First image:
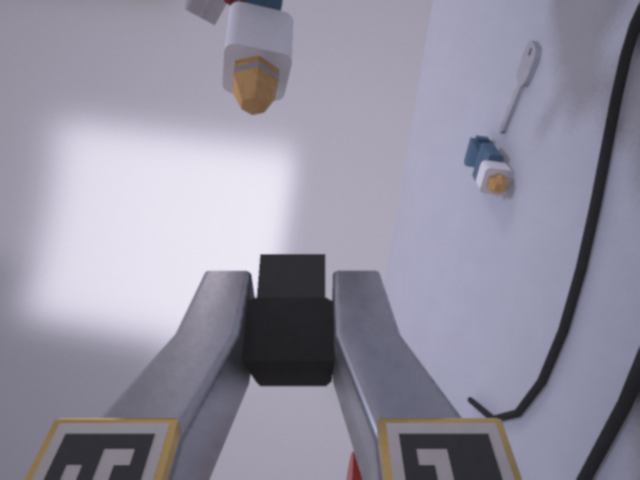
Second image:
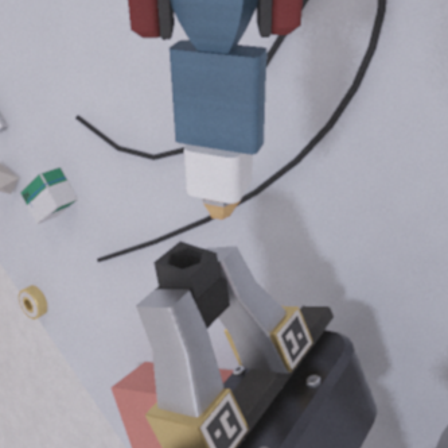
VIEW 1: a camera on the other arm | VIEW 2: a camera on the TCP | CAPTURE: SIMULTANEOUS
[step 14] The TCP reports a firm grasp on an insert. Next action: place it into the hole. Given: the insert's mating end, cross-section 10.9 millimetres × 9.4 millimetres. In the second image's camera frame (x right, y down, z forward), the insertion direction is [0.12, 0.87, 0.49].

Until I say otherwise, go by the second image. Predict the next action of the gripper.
Swing the insert's tail end 5° left and 4° away from the camera, pivoting on its tip. Roll it 14° clockwise, as seen from its tail end. Move the insert 12 mm left and 22 mm away from the camera. Then slide it straight in.
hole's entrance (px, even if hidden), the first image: (294, 269)
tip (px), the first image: (253, 106)
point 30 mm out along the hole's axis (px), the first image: (298, 167)
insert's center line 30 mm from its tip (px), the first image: (261, 8)
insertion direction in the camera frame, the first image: [0.00, 0.87, -0.50]
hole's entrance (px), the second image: (185, 257)
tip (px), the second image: (220, 214)
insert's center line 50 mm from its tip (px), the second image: (217, 24)
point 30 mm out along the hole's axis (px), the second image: (171, 174)
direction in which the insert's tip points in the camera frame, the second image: [0.03, 0.84, 0.54]
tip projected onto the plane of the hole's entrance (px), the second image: (230, 293)
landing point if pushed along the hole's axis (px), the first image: (241, 212)
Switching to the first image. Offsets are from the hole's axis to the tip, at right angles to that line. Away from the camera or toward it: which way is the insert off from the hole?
toward
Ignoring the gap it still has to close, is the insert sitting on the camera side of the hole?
Yes
